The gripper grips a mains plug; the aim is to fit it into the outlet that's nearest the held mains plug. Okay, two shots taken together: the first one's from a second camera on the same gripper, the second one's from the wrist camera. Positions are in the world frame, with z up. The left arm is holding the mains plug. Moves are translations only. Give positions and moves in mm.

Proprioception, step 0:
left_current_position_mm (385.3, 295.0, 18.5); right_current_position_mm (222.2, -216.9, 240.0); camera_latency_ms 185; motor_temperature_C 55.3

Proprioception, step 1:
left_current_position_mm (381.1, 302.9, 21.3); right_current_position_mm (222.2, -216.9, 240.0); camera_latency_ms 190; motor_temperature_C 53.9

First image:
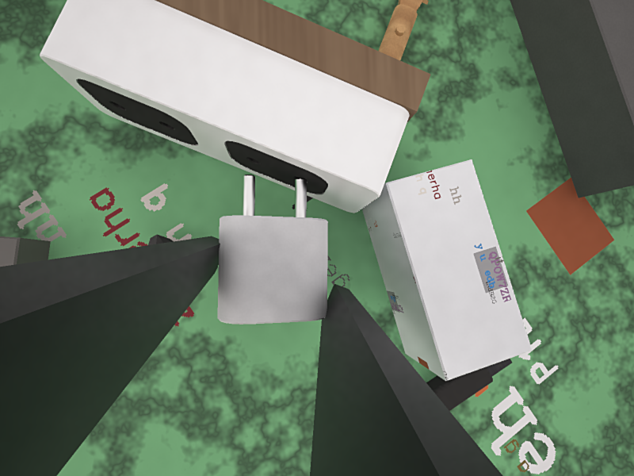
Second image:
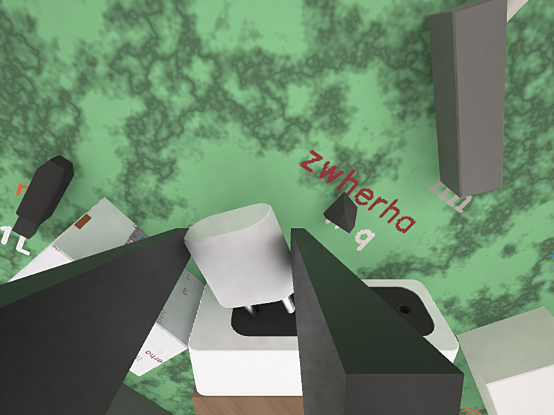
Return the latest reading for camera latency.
190 ms
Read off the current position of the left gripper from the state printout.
(381.1, 302.9, 21.3)
